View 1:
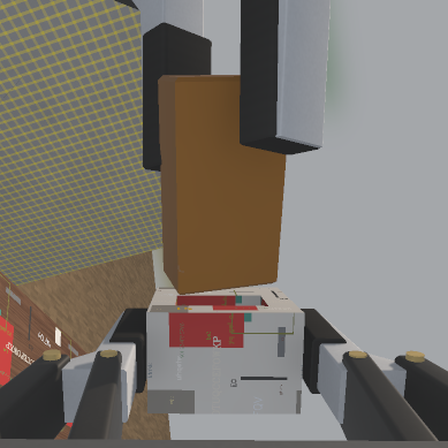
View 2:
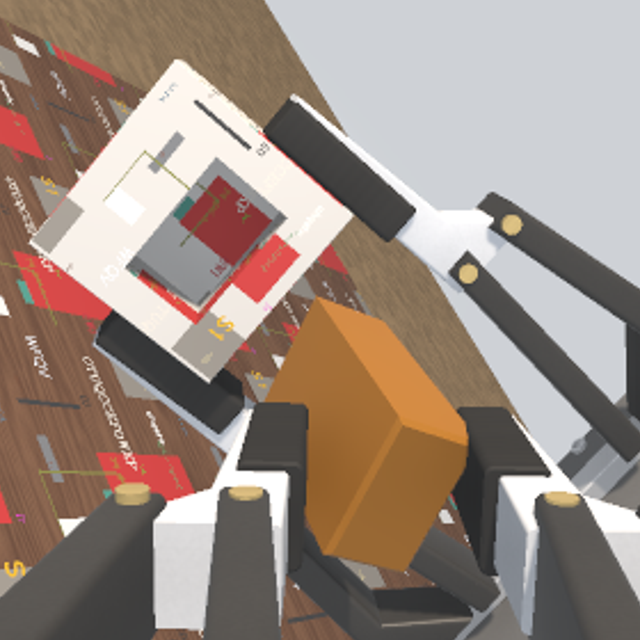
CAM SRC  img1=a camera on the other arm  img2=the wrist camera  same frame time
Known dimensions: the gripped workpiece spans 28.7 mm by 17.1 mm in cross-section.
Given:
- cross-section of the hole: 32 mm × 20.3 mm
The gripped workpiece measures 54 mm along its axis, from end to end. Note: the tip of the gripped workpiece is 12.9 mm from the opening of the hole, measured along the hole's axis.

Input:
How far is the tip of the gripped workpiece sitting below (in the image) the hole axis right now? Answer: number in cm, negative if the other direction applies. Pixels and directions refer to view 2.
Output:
2.48

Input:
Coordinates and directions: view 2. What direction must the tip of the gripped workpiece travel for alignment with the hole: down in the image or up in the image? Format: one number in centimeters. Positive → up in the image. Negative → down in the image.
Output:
2.48

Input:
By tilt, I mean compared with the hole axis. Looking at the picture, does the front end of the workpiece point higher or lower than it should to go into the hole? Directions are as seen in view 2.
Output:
higher

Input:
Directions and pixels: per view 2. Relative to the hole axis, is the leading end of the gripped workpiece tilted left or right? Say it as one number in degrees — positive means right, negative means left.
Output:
-11

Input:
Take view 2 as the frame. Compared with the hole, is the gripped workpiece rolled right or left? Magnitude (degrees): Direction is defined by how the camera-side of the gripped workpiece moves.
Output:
left, 16°

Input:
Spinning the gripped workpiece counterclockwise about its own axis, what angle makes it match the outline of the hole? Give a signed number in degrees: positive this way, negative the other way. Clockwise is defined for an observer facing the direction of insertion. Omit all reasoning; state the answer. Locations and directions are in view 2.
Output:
-16

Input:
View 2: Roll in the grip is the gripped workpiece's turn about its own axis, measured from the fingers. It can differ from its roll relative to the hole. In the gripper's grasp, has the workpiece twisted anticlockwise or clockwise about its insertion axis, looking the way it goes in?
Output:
Clockwise

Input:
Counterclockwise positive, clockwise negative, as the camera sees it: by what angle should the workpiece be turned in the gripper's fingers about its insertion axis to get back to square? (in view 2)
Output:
26°
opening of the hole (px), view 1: (220, 300)
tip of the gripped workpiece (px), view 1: (218, 278)
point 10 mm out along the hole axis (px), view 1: (220, 273)
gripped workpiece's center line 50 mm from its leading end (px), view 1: (222, 93)
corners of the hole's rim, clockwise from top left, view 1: (177, 295), (260, 295), (268, 306), (175, 305)
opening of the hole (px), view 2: (206, 242)
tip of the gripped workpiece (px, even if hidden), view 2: (320, 364)
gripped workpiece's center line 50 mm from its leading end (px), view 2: (395, 488)
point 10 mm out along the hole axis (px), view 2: (204, 250)
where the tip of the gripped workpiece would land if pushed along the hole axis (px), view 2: (315, 348)
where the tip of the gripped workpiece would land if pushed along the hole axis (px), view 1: (218, 322)

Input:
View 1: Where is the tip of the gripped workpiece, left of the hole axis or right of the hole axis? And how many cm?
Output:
left, 0.06 cm
